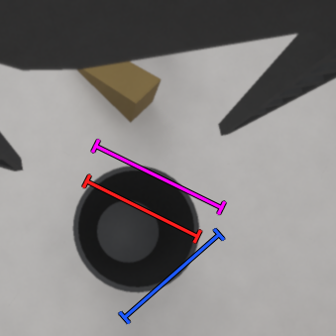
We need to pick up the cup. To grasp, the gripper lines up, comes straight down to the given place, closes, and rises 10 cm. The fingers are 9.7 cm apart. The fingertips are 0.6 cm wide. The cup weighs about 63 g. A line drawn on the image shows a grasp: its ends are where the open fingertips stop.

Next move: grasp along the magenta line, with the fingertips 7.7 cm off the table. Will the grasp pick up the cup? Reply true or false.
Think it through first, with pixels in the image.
Open fingertips: (95, 145) and (221, 207)
Way in: clear.
Between the pads: nothing. They close 0.3 cm short of it.
Answer: false
